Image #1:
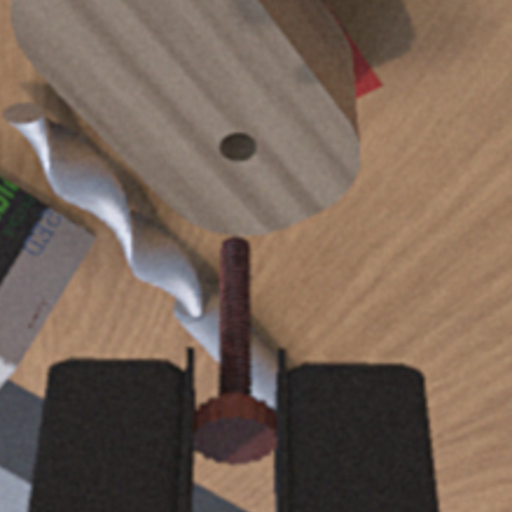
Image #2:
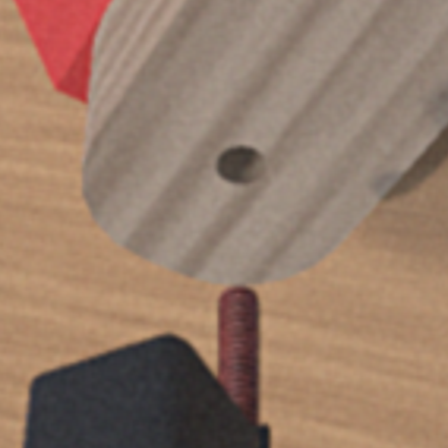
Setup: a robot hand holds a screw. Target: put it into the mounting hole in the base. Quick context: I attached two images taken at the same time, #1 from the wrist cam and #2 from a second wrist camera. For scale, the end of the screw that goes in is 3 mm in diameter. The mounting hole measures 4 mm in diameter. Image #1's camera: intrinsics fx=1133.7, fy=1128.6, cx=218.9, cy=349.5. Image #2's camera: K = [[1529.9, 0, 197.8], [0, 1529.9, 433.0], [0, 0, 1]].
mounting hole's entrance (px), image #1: [238, 147]
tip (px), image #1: [235, 246]
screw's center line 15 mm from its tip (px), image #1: [235, 370]
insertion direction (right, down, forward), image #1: [0.02, -0.78, 0.62]
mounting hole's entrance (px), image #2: [241, 165]
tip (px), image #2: [238, 298]
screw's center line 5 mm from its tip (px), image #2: [238, 351]
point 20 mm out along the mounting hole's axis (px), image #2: [240, 362]
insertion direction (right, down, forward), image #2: [0.02, -0.78, 0.62]
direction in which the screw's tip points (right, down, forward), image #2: [0.02, -0.79, 0.62]
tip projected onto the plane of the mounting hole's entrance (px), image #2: [239, 164]
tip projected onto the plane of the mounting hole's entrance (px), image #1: [236, 147]

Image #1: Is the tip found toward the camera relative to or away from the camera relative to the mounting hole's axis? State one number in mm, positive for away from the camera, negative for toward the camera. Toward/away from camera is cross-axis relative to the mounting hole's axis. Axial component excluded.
+0.1

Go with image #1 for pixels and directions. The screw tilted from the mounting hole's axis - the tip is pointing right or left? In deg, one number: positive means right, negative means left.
0
